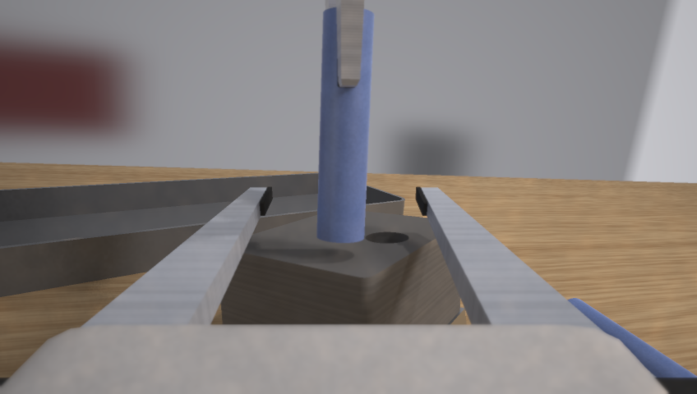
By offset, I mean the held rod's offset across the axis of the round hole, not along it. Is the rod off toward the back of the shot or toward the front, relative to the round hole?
Toward the front
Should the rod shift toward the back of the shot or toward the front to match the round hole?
Toward the back
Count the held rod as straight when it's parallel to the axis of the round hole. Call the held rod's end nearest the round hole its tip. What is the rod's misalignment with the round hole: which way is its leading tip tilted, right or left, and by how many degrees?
Left, 4 degrees
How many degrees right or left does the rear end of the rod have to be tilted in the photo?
4° left.
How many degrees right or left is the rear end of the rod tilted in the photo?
4° right.
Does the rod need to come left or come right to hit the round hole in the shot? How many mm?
Right, 16 mm
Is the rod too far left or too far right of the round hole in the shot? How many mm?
Left, 16 mm
